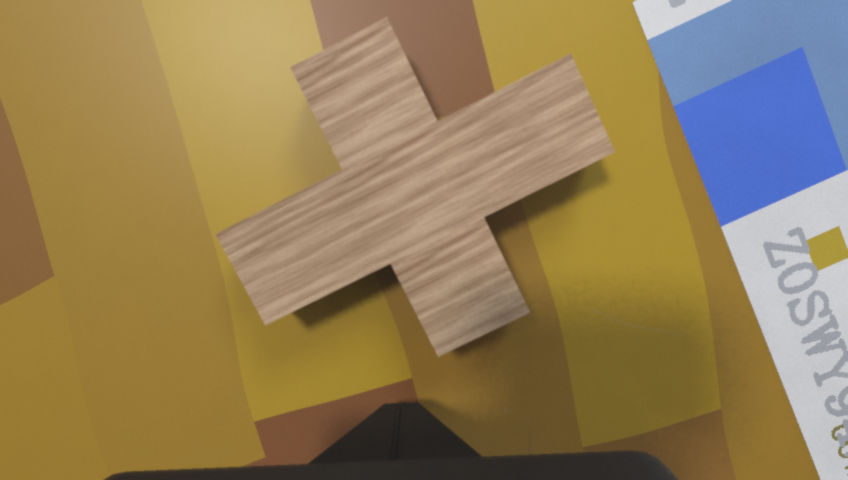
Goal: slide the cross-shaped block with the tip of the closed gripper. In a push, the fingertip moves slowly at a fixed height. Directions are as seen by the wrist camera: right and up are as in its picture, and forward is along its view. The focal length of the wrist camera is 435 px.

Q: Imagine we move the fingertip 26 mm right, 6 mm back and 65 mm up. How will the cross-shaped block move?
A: It slides, and turns counterclockwise by about 45° (seen from above).

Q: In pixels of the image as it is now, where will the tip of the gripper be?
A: [500, 183]

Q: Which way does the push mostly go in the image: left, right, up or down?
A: up
